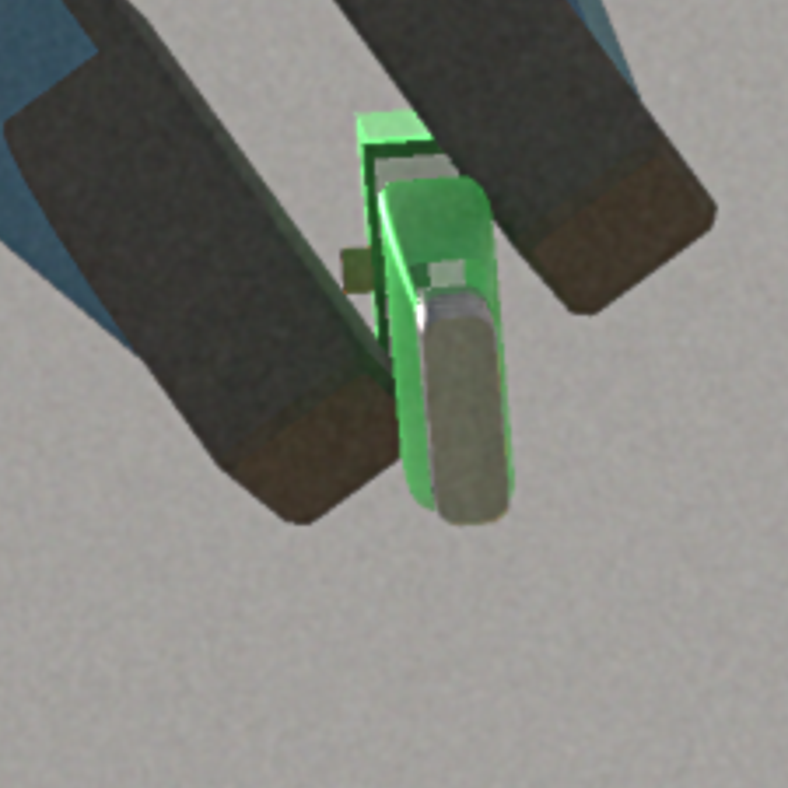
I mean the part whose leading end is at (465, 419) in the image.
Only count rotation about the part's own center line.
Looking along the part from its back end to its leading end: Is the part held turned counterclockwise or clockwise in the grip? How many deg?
counterclockwise, 31.9 deg
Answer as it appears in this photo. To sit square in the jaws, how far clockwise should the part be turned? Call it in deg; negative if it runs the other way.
-31.9
